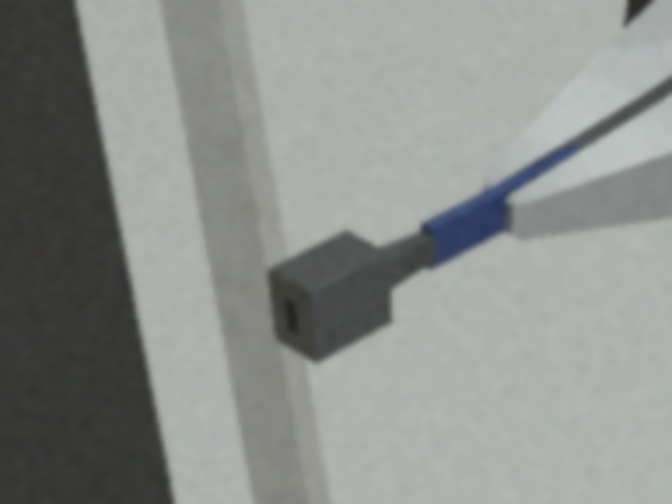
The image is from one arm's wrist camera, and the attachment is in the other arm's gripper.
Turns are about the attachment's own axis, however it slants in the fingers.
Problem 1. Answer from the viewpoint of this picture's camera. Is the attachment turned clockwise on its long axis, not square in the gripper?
no
